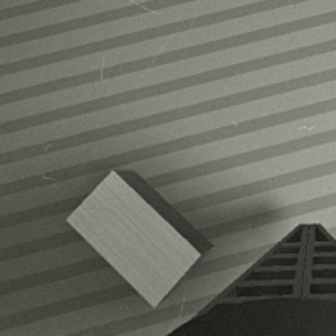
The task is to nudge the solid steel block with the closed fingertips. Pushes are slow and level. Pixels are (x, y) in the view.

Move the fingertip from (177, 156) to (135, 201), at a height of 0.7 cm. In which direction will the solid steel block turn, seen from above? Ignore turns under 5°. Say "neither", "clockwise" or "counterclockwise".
counterclockwise
